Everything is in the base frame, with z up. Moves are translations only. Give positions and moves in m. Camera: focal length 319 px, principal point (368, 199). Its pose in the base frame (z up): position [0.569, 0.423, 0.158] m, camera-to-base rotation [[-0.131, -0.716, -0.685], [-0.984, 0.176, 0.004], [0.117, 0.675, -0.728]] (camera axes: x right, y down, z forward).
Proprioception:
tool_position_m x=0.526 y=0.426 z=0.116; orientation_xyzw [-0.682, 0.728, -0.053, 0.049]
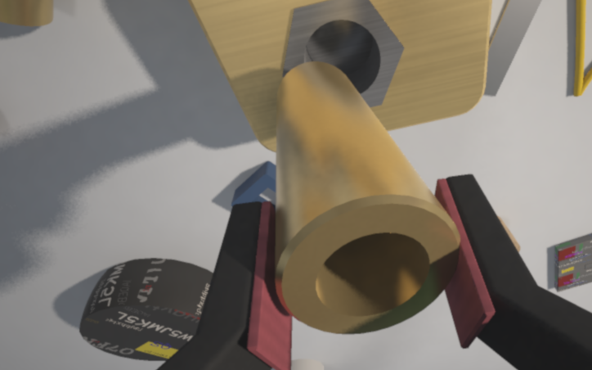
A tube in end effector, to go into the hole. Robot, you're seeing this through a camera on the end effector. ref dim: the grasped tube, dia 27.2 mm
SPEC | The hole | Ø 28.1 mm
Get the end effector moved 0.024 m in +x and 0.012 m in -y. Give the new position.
x=0.550 y=0.414 z=0.116
